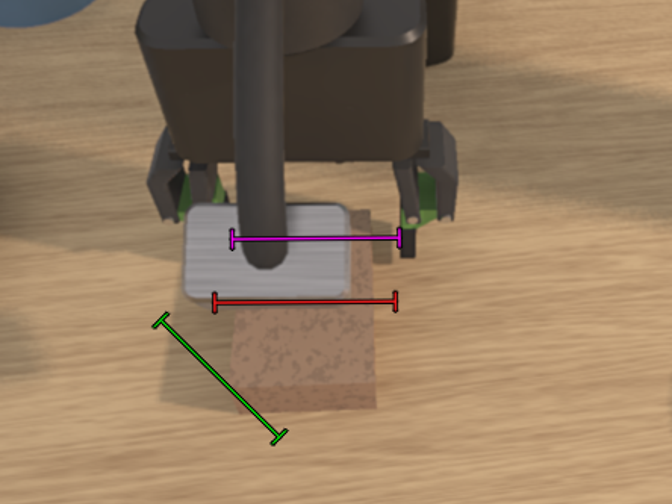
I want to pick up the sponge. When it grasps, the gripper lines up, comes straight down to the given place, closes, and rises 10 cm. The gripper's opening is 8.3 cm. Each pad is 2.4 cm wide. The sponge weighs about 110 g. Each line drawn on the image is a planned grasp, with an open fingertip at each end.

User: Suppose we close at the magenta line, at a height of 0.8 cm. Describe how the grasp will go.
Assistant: It's held firmly, and lifts cleanly.
